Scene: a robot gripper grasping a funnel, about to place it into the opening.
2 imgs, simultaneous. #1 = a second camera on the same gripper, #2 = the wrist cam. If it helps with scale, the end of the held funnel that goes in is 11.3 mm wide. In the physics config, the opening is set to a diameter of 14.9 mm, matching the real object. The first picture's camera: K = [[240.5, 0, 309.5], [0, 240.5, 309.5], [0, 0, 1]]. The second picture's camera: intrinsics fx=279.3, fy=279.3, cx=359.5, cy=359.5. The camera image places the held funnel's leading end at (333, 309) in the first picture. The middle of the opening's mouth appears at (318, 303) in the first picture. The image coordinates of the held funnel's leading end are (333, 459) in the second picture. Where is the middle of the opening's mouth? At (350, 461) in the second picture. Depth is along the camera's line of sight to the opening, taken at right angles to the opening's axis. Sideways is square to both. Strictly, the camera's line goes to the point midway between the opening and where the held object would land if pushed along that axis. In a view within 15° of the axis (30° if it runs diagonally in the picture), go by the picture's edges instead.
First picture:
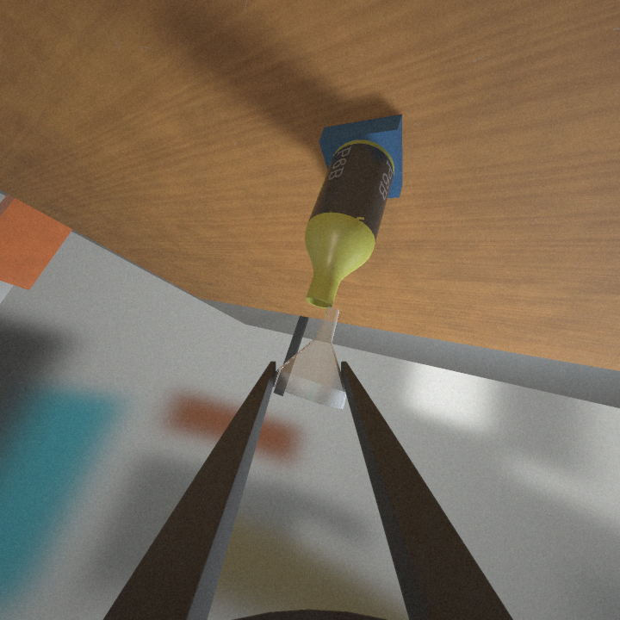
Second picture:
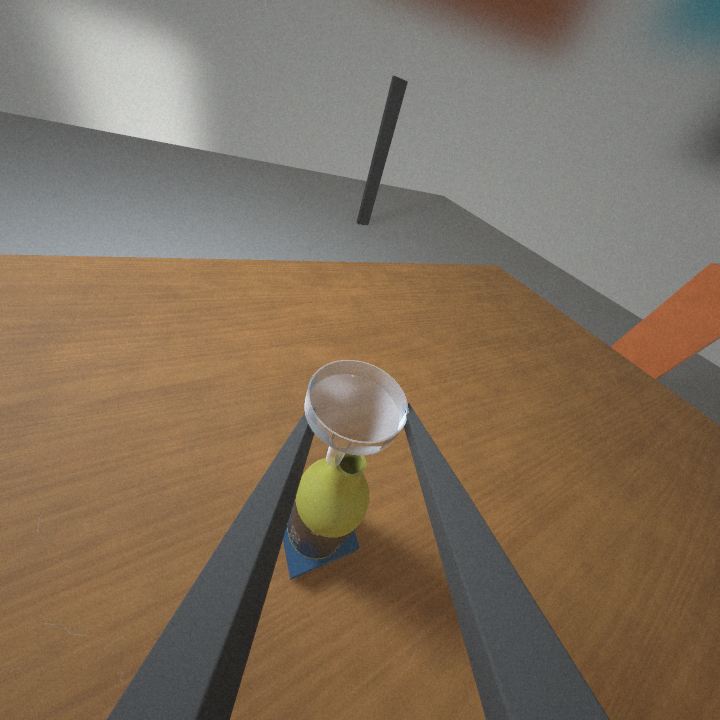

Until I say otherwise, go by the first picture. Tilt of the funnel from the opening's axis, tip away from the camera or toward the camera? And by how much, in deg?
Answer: Toward, 1 deg
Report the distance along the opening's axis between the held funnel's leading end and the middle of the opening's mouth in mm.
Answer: 1.3 mm
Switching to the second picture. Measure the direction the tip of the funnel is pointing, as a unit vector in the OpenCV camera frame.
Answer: [-0.26, 0.71, 0.66]
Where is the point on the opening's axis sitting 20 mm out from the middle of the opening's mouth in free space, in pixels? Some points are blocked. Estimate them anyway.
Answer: (359, 445)
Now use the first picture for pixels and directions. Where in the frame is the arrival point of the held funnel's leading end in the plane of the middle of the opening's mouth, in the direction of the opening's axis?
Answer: (333, 307)
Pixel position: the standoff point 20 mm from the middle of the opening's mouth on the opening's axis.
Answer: (310, 329)
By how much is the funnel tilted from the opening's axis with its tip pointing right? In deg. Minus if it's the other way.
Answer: 0
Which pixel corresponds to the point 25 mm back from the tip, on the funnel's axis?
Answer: (323, 342)
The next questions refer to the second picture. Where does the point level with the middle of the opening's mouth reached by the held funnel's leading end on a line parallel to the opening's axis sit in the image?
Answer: (332, 460)
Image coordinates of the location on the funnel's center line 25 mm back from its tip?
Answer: (342, 437)
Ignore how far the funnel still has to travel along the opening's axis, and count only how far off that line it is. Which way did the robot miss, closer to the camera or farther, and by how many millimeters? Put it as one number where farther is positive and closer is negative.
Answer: -4.7 mm
